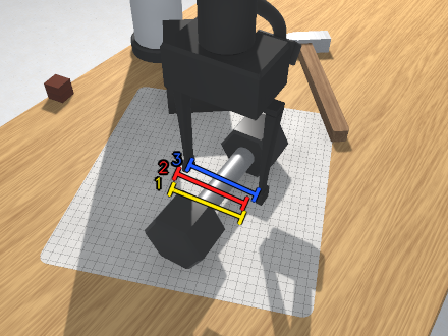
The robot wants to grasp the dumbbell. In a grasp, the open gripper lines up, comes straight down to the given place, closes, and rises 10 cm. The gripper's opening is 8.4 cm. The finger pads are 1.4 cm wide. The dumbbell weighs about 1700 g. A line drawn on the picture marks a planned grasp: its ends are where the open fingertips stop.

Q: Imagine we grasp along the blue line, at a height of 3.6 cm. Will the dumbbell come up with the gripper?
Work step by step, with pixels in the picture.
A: Open fingertips: [189, 164] and [256, 194]
Way in: clear.
The fingers overlap it by 0.6 cm from their tips.
They meet a corner or a slope.
That's too steep for friction to hold.
Answer: No
